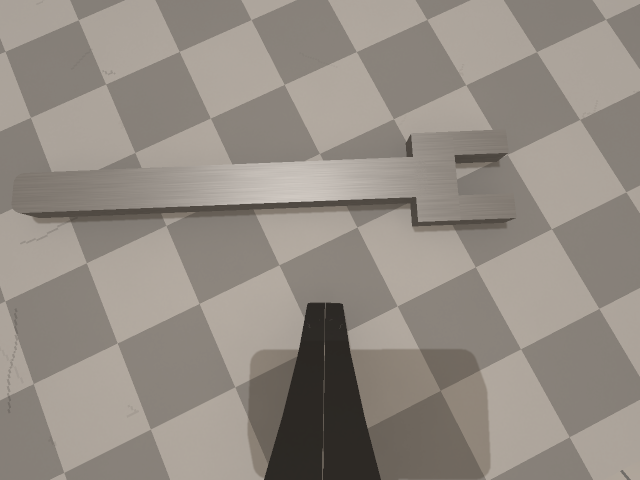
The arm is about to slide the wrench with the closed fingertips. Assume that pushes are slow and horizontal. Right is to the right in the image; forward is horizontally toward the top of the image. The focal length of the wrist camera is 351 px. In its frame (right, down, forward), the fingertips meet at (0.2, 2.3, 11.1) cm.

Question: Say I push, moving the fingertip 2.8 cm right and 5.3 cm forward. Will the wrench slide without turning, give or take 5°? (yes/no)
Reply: no

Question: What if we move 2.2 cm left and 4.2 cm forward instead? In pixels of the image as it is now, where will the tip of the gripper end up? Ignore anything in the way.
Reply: (259, 183)

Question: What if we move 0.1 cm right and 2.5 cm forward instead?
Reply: (326, 232)
